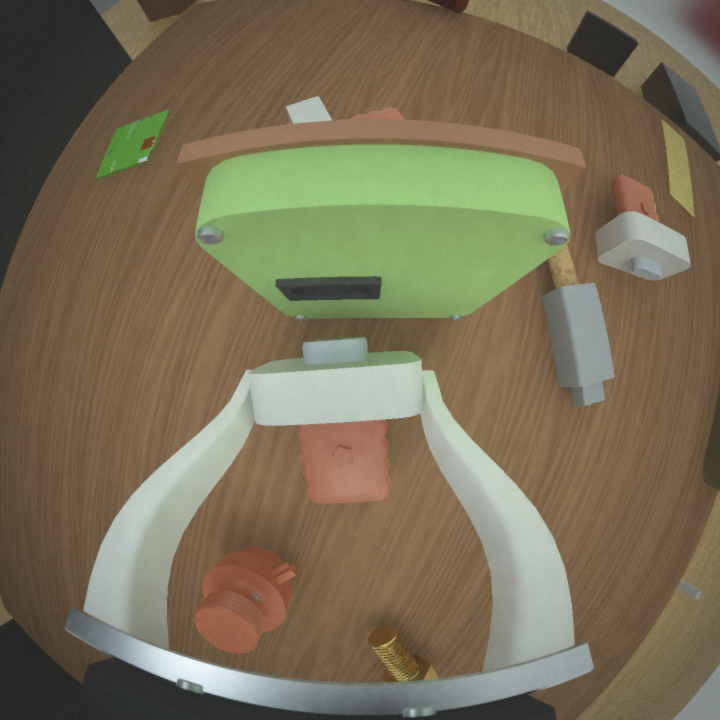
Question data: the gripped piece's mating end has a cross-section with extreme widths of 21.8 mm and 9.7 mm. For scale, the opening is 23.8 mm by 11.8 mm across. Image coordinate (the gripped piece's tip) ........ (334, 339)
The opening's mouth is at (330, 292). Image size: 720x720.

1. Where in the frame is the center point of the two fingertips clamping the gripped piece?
(338, 381)

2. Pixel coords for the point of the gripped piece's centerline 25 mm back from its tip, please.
(340, 411)

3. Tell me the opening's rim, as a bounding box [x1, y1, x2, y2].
[290, 286, 370, 298]

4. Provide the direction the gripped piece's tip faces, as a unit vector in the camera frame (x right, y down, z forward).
[-0.07, -0.99, -0.12]

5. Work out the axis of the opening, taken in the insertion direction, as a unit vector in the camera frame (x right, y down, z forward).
[0.00, -1.00, 0.07]

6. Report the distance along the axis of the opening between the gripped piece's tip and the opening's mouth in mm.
11.7 mm

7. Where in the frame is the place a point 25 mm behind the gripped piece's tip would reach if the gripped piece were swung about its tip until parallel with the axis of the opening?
(334, 414)

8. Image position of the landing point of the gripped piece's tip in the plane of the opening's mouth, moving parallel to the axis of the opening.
(334, 305)

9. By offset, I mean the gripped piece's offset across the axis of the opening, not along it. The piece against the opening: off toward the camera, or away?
away

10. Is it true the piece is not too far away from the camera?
No

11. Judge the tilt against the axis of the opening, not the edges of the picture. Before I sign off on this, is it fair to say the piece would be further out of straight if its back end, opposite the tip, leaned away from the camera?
Yes

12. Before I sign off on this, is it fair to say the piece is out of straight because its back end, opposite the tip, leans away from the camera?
Yes

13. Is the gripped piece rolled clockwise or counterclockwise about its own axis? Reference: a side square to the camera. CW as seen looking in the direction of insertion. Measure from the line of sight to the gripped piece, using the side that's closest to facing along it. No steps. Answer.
counterclockwise

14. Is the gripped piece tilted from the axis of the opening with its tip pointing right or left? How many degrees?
5° left

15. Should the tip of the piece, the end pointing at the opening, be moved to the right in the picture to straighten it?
Yes

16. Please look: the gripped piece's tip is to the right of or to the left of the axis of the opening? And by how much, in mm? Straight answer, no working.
1.3 mm right

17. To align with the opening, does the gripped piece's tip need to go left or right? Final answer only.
left
